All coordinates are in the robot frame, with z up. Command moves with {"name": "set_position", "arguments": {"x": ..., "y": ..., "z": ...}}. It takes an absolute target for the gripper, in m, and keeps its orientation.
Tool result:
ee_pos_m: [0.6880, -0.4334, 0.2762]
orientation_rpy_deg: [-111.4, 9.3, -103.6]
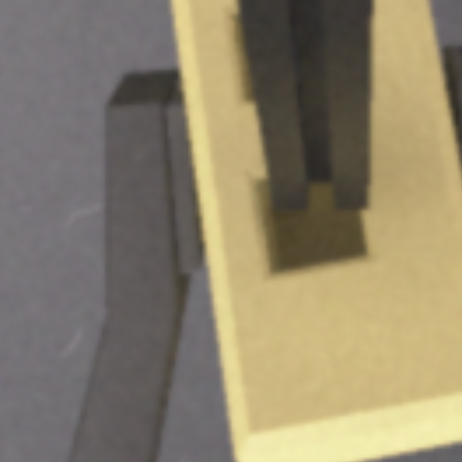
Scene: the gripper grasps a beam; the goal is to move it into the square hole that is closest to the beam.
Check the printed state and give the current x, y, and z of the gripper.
[0.6880, -0.4334, 0.2762]
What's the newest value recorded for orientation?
[-111.4, 9.3, -103.6]
